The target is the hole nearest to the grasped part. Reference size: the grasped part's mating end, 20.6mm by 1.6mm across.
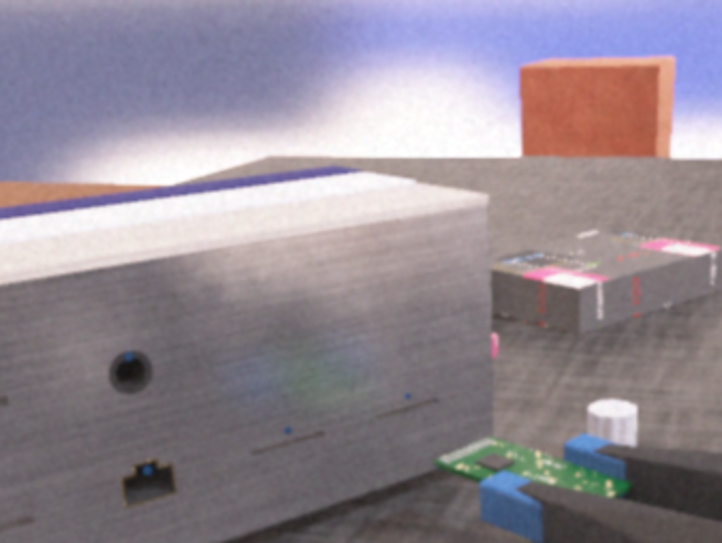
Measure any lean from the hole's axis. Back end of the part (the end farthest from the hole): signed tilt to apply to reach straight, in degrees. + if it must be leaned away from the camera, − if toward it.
-6°
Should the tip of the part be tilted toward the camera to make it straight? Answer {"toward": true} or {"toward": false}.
{"toward": false}
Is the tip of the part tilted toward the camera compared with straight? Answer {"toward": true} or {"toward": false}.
{"toward": true}
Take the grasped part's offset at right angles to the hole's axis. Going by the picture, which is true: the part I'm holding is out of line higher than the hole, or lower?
lower
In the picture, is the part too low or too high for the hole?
It's too low in the picture.
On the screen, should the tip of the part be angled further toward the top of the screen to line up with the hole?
Yes
